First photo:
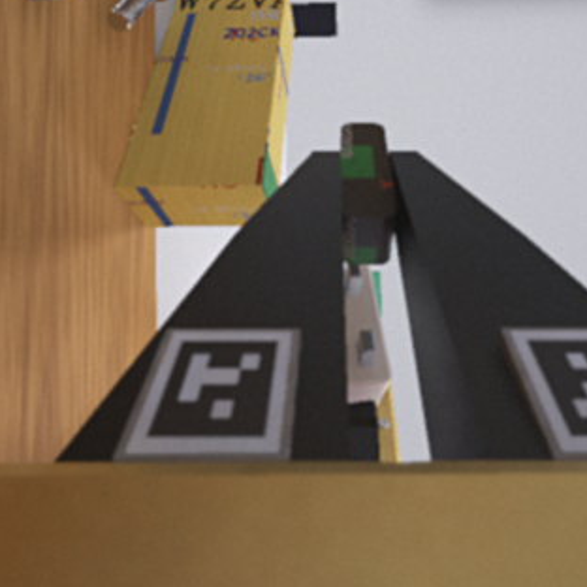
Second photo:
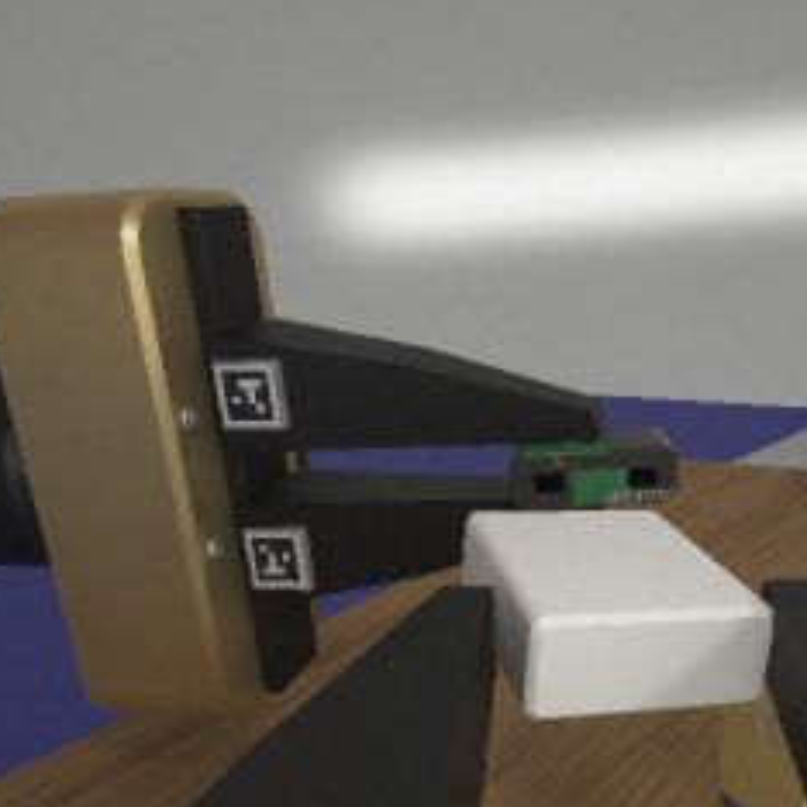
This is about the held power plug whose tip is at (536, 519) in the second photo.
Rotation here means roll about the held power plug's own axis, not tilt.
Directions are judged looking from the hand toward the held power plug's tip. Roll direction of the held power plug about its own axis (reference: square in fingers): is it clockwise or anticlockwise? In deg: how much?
clockwise, 7.3 degrees

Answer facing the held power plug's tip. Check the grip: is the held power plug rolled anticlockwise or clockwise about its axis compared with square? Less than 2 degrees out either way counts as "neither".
anticlockwise

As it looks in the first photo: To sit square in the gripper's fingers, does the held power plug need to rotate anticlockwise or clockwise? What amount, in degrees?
clockwise, 7.3 degrees

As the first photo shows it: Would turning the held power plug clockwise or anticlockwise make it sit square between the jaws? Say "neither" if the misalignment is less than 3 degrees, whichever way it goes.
clockwise

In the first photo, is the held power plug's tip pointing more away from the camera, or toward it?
toward
